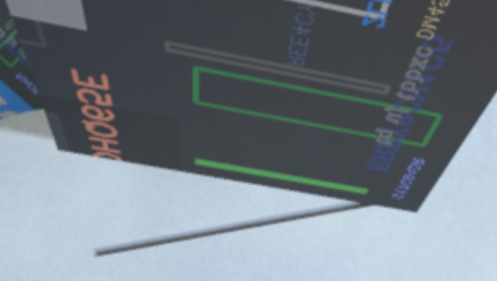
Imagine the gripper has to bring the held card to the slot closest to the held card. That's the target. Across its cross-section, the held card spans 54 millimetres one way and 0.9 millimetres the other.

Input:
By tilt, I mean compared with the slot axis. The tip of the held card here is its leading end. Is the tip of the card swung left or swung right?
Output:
It's swung left.

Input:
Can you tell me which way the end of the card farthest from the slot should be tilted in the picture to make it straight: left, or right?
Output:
Left

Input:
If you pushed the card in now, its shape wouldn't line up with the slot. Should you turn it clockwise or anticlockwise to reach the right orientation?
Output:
Turn it anticlockwise.

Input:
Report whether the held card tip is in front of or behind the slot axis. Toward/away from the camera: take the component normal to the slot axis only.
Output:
Behind

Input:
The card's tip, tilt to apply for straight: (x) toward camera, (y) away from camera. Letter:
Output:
y

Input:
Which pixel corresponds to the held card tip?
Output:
[243, 180]

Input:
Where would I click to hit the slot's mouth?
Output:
[252, 223]

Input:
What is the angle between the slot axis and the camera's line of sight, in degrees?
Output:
21°

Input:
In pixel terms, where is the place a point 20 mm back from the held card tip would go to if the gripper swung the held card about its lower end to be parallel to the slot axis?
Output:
[227, 109]

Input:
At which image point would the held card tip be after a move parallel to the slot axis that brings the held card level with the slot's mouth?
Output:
[251, 214]

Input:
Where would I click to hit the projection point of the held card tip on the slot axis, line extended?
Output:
[244, 191]
